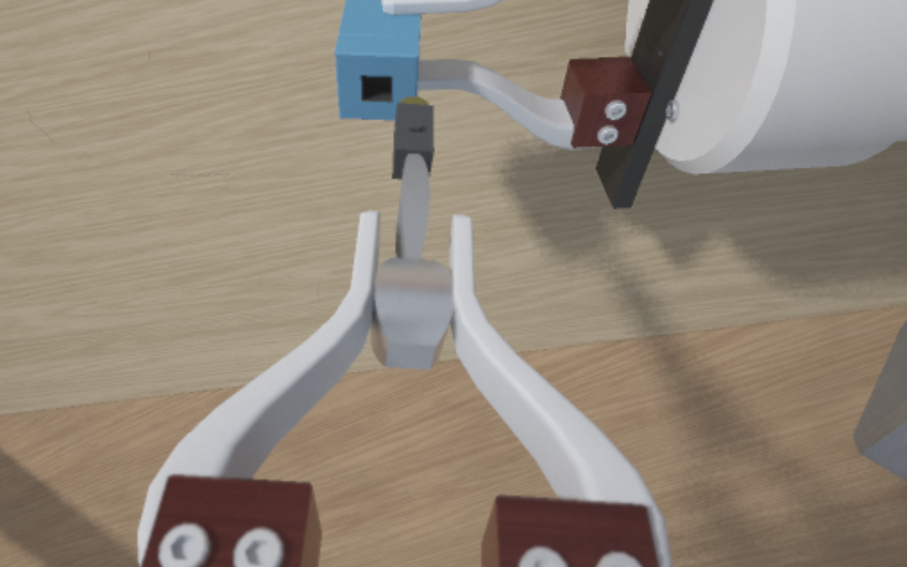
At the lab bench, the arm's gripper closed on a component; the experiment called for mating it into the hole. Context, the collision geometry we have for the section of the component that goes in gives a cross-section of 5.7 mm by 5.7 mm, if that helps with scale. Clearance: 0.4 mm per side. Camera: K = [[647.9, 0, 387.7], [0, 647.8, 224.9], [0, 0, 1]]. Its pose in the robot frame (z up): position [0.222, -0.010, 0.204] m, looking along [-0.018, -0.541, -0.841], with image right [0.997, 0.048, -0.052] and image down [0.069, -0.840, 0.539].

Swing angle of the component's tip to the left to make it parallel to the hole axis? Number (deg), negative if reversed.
-2
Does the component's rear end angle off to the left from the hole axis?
no
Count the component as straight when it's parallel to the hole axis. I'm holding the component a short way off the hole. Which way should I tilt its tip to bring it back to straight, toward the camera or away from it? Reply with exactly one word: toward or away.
away
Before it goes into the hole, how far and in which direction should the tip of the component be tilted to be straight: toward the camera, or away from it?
4° away from the camera
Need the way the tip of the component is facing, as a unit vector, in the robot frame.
[-0.03, 0.33, -0.94]
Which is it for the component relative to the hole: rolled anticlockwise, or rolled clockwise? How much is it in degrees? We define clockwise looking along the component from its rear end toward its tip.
4° clockwise
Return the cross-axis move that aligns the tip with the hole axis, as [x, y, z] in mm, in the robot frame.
[-8.0, 0.3, 0.1]
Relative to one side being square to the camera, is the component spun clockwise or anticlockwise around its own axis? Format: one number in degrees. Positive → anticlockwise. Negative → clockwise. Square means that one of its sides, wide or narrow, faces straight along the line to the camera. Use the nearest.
-5
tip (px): [413, 100]
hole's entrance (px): [376, 89]
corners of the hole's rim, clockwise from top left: [361, 76], [391, 77], [391, 101], [362, 100]
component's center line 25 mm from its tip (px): [412, 189]
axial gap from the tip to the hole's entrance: 2.9 mm
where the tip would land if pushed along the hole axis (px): [414, 92]
